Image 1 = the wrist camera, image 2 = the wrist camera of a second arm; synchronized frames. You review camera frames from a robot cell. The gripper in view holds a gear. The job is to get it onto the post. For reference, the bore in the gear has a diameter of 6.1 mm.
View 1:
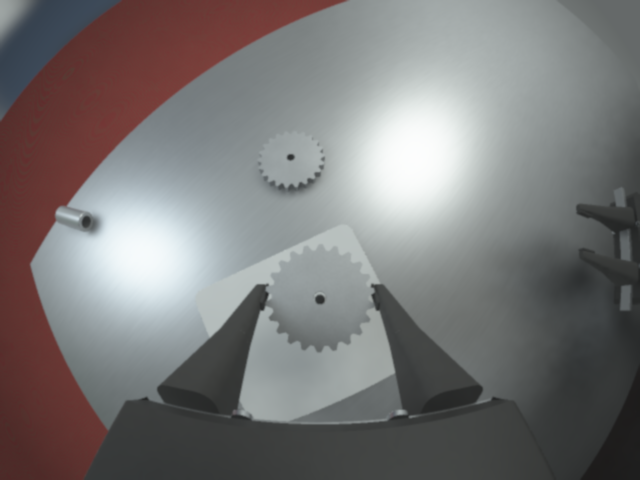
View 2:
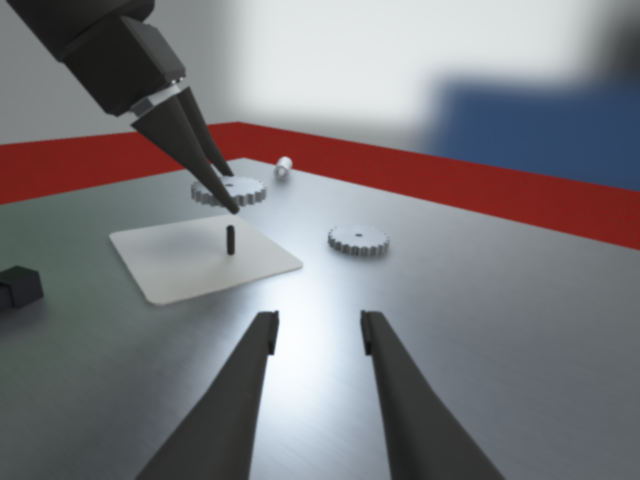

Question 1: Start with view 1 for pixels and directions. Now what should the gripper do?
It's lined up and straight, so slide it straight on.
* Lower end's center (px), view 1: (319, 298)
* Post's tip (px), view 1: (319, 299)
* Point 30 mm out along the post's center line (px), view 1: (319, 297)
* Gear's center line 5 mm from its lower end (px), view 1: (319, 298)
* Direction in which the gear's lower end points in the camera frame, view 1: [0.00, 0.24, 0.97]
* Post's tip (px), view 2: (230, 225)
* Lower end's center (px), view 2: (229, 196)
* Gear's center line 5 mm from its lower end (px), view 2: (229, 188)
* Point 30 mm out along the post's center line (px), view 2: (229, 183)
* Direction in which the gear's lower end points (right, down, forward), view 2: [-0.06, 0.92, 0.39]
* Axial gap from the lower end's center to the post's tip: 21.5 mm
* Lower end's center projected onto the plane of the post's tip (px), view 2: (230, 225)
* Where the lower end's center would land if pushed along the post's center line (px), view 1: (319, 299)
